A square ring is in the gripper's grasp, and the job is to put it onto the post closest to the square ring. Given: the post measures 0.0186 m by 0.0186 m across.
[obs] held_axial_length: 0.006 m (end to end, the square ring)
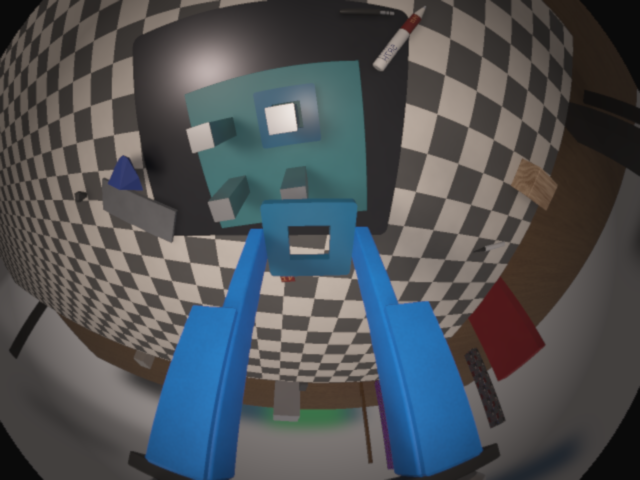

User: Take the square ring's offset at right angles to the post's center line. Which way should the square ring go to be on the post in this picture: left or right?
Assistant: left

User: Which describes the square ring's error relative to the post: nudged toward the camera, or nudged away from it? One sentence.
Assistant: It's nudged away from the camera.

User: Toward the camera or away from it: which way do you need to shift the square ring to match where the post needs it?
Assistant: Toward

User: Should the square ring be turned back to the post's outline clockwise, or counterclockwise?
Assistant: counterclockwise

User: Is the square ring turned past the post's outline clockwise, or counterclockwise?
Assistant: clockwise
